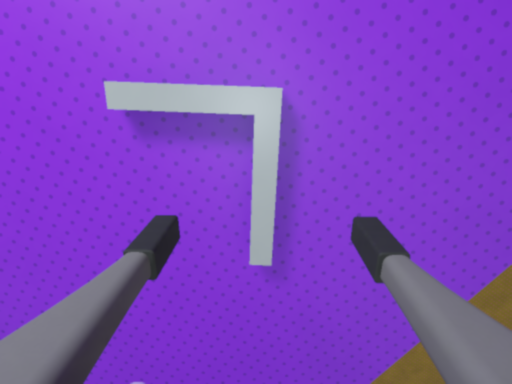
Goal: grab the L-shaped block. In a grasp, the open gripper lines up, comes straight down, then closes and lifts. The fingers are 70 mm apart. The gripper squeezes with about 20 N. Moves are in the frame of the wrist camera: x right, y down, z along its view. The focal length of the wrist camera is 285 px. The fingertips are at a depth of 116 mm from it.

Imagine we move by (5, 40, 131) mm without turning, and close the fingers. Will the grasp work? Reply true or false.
true

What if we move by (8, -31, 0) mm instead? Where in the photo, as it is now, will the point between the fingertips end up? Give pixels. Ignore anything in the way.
(285, 151)

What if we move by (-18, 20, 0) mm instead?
(220, 276)
